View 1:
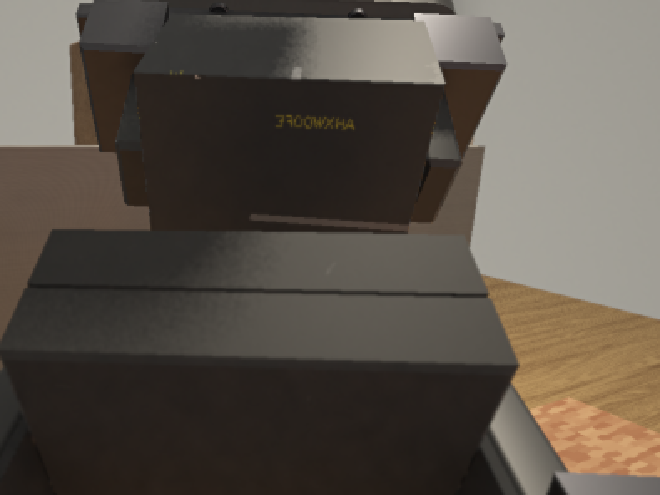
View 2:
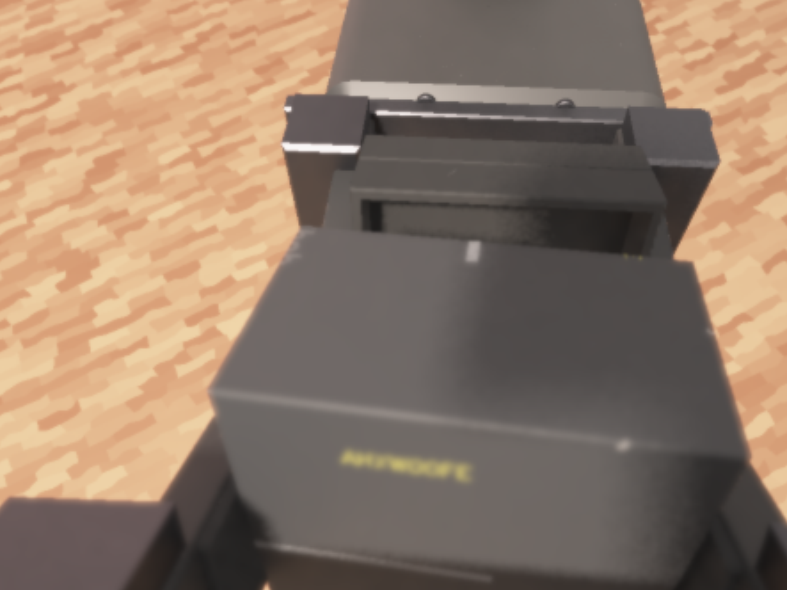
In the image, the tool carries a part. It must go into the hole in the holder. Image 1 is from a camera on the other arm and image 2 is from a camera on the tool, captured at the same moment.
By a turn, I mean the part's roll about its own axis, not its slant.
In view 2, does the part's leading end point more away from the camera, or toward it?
Away
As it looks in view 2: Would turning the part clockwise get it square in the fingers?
No
